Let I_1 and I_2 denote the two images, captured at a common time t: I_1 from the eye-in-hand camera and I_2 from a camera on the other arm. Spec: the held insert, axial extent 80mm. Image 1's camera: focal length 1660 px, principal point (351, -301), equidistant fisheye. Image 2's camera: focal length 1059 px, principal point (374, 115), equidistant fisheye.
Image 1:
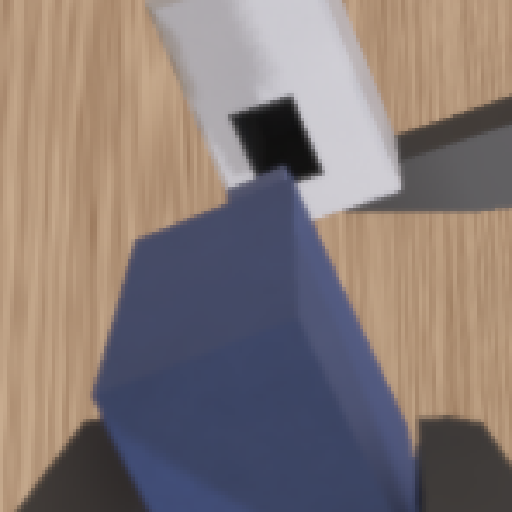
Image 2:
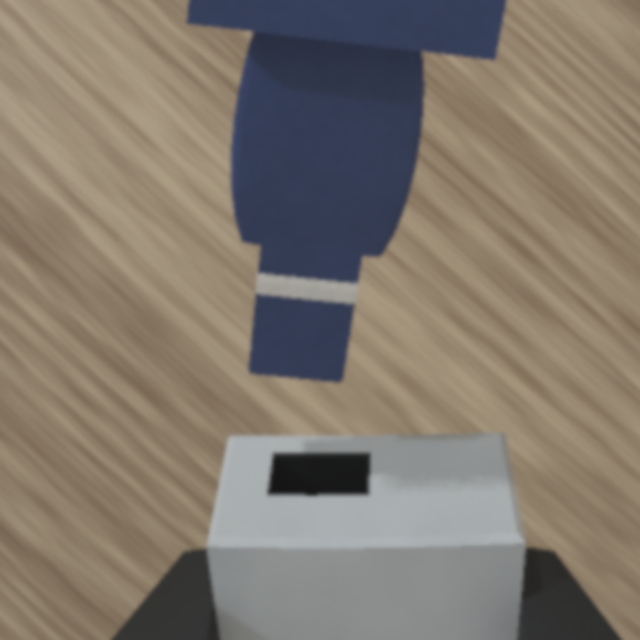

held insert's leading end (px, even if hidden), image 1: (273, 215)
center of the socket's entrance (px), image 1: (276, 145)
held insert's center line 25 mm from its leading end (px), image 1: (273, 282)
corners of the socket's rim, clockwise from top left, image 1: (231, 116), (290, 96), (322, 172), (263, 192)
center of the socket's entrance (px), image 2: (319, 473)
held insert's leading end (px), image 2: (295, 360)
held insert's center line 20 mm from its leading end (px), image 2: (315, 206)
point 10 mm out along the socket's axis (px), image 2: (316, 405)
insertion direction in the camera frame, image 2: [0.02, 0.95, 0.32]
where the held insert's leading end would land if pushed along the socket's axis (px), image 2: (302, 468)
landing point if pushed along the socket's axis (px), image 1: (275, 161)

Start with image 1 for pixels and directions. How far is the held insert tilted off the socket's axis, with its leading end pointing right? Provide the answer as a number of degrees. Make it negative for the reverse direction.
0

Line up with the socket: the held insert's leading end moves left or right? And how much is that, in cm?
0.01 cm right

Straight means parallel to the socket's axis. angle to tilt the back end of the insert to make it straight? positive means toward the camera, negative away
-10°

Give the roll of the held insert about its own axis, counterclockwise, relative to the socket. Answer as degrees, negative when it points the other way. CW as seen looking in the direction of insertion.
2

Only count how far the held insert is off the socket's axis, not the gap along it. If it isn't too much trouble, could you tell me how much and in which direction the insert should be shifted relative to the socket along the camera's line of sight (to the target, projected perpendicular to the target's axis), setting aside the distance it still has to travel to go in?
2.3 mm toward the camera

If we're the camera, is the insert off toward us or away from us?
away from us

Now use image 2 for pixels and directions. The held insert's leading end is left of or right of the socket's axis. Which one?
left
